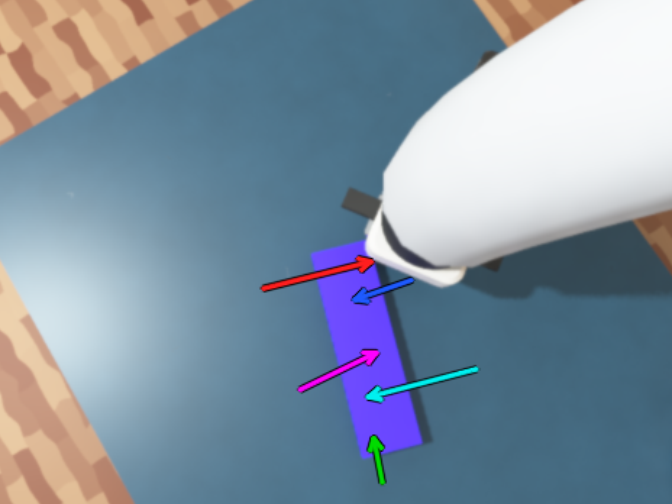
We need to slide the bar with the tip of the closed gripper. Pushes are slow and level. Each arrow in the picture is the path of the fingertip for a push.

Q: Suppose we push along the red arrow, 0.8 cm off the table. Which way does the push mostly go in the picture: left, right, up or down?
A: right

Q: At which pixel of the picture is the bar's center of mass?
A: (364, 346)

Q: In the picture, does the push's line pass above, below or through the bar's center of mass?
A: Above it

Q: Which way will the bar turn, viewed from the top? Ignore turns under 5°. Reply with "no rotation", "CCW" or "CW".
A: CW
